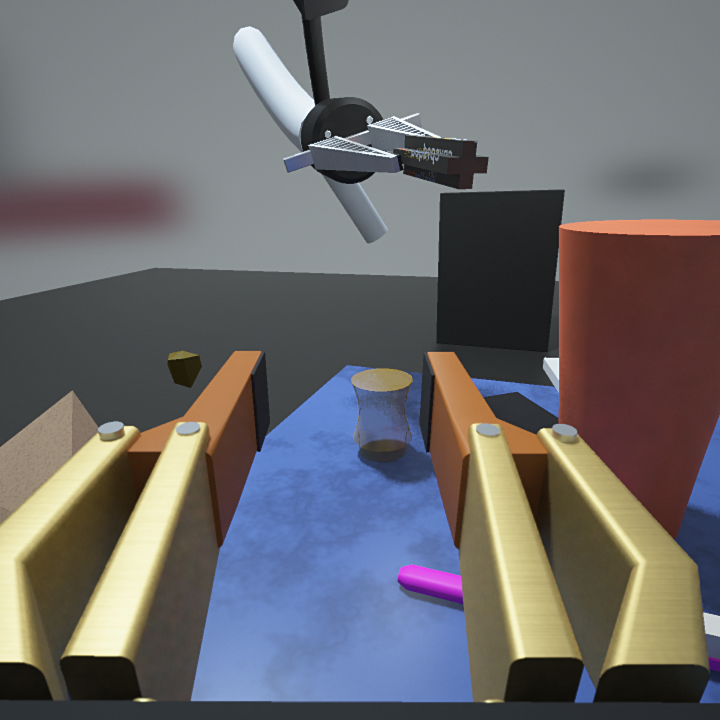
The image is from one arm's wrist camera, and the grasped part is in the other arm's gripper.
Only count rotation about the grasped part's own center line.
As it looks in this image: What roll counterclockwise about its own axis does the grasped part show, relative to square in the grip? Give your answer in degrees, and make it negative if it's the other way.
-16
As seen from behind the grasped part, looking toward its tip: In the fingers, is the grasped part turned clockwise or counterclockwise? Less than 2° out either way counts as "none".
Counterclockwise
